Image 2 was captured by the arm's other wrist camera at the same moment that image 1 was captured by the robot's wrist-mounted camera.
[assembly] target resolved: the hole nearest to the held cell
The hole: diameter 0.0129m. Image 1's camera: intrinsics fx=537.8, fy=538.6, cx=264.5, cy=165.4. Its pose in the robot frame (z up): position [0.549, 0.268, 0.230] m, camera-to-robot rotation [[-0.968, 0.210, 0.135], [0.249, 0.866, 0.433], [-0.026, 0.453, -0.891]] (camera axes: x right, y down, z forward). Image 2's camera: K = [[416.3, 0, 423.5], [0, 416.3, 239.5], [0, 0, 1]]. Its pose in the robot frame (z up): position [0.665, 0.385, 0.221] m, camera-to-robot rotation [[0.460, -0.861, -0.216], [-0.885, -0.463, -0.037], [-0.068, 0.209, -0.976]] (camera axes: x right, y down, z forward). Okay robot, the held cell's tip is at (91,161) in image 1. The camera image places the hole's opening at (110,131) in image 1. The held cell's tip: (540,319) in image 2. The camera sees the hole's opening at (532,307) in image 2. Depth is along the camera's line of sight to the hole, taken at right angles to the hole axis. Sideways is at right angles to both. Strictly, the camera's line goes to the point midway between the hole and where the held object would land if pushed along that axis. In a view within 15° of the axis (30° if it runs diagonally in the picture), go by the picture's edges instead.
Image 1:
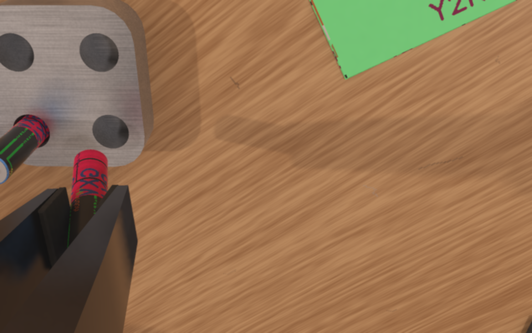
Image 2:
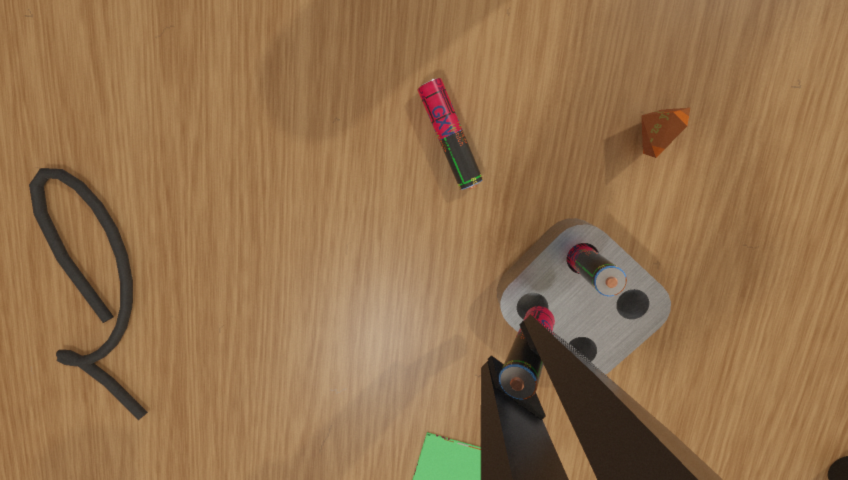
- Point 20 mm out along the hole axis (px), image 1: (93,156)
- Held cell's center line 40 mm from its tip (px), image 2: (520,375)
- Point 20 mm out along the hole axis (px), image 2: (542,327)
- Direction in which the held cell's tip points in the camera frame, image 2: [0.39, -0.22, 0.89]
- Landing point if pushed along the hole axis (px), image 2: (530,301)
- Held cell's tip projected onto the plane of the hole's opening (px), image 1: (107,138)
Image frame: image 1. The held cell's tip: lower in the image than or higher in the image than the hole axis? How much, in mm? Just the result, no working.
Lower, 2.4 mm
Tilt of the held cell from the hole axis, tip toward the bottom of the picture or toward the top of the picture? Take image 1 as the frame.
Up
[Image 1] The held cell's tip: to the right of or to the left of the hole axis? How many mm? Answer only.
Left, 1.4 mm
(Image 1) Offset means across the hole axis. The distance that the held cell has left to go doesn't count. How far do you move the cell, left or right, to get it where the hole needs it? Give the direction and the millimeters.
1.4 mm right
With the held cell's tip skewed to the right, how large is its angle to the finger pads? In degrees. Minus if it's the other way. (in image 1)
-13
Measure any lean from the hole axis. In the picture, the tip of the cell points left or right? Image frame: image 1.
left
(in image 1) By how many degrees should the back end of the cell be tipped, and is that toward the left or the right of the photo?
14°, toward the left.
